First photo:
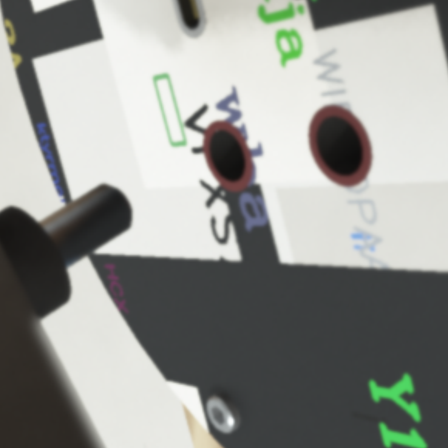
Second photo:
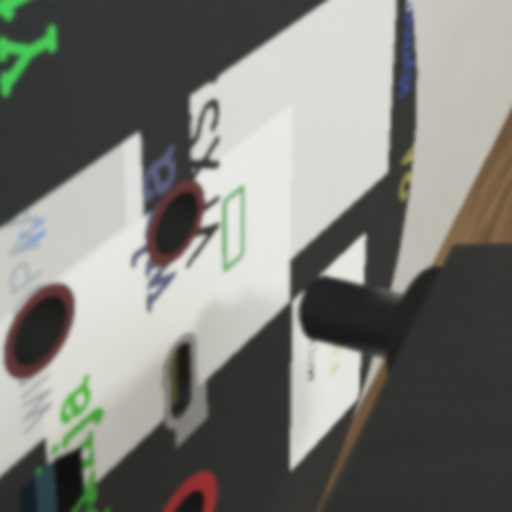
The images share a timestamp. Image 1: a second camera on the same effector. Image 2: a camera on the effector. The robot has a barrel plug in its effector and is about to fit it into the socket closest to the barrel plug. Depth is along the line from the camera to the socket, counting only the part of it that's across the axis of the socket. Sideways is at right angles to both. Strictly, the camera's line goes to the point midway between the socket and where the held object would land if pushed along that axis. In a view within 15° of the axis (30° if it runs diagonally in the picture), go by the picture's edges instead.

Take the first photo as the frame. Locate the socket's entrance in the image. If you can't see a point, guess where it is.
x=227, y=155
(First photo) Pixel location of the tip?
x=120, y=203
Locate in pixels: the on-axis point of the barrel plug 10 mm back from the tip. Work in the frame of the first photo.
x=43, y=250
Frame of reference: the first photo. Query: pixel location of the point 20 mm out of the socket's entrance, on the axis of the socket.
x=77, y=211
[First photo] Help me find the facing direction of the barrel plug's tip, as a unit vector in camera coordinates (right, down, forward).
[0.80, -0.47, 0.38]
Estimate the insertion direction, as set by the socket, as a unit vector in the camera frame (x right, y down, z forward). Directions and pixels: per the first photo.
[0.85, -0.31, 0.42]
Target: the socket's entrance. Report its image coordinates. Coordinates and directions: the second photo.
x=176, y=222
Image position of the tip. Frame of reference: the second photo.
x=311, y=305
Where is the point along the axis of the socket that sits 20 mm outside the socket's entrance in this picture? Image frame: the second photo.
x=364, y=302
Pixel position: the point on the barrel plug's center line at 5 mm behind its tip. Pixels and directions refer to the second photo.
x=360, y=317
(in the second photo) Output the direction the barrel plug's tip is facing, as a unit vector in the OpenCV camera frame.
[-0.89, -0.12, 0.44]
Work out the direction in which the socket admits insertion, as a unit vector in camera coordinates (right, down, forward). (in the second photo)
[-0.89, -0.28, 0.36]
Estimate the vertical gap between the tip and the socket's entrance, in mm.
17
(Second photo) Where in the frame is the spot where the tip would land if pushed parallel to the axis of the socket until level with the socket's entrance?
x=154, y=238
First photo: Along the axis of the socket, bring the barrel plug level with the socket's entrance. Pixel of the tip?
x=245, y=156
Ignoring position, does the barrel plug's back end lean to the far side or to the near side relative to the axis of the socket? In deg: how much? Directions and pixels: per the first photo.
2° to the far side
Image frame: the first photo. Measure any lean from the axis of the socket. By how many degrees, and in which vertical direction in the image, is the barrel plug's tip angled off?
10° up
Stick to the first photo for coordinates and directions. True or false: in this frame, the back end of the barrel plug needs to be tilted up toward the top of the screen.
True
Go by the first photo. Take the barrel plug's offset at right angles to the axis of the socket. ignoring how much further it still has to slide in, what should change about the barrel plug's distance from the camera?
make it farther
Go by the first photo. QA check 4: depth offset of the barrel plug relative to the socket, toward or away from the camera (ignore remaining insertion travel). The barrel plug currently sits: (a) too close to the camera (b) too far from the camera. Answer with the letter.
a
